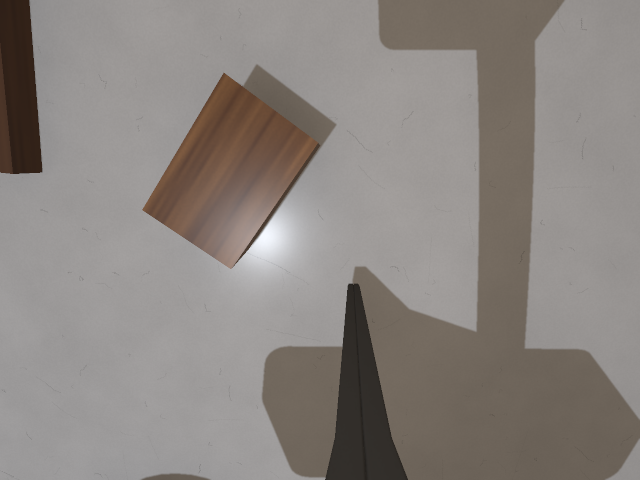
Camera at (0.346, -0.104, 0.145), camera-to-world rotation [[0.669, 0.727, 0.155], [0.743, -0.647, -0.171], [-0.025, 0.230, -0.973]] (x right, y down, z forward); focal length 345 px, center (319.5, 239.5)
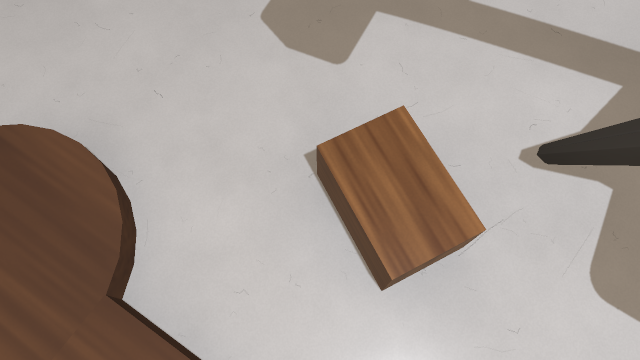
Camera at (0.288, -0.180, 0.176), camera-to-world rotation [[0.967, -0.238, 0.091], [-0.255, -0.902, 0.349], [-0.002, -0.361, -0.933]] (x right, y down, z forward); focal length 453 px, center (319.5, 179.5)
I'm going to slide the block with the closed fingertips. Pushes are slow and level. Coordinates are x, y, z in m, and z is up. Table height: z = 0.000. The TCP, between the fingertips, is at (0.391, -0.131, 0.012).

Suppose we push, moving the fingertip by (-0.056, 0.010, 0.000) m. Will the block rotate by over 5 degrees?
Yes.
